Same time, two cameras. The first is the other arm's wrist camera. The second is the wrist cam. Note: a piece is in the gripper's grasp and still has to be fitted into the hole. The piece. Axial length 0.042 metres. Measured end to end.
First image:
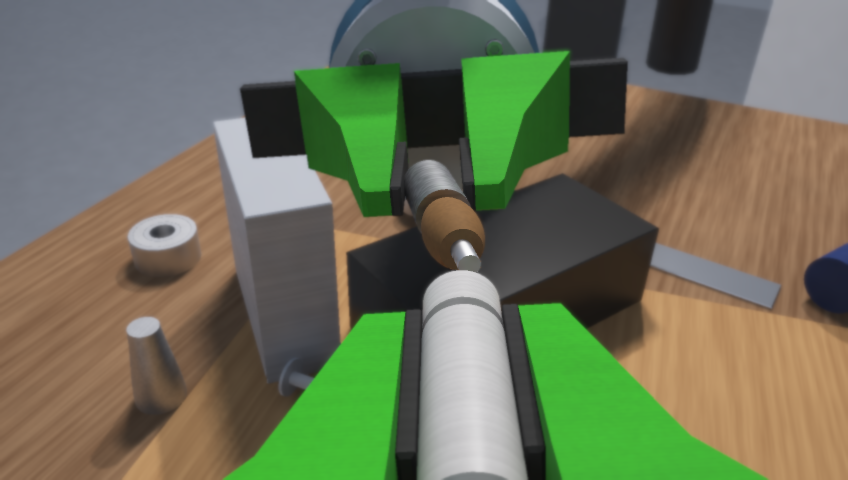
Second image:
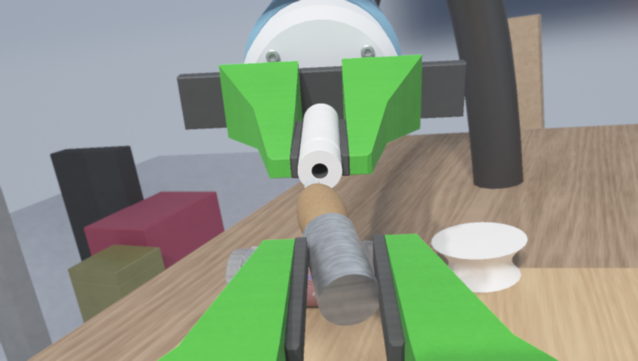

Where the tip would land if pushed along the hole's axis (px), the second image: [312, 167]
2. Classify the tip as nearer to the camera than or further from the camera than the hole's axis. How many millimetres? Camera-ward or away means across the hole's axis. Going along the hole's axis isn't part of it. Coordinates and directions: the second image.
Nearer, 1 mm
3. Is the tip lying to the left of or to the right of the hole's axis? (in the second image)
Left
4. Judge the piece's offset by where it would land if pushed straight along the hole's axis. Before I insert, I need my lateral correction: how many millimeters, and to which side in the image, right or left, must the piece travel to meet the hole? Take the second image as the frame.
2 mm, right
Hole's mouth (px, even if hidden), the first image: [461, 304]
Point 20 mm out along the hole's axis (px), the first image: [457, 244]
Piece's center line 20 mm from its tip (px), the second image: [327, 230]
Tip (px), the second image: [312, 184]
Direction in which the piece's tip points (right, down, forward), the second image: [-0.16, -0.45, 0.88]
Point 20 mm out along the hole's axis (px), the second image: [318, 208]
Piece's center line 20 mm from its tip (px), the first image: [446, 220]
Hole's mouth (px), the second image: [319, 170]
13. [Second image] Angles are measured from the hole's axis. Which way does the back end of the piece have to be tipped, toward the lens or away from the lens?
Toward the lens
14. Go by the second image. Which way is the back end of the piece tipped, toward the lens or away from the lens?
Away from the lens
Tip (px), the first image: [469, 265]
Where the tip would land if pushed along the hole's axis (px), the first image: [472, 297]
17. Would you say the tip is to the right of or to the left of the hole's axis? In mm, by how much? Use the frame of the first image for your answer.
Right, 2 mm
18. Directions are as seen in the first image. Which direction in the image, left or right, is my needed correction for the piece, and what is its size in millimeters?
Left, 2 mm
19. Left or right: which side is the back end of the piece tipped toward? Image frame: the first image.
Left
